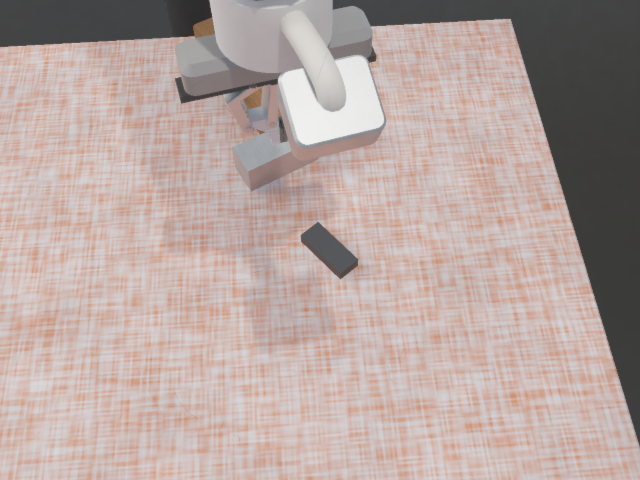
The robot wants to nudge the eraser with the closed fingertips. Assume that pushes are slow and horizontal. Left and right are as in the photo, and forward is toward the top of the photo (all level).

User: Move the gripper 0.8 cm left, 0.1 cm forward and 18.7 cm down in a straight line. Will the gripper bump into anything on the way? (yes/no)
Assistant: yes
